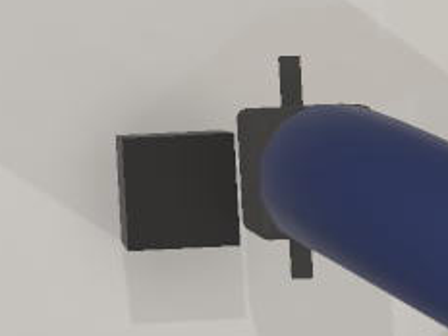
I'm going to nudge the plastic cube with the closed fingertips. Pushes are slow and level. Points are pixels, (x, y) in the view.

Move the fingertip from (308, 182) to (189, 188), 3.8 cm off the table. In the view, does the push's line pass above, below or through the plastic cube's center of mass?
Through it

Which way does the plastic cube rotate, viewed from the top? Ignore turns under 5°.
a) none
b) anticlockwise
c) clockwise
a
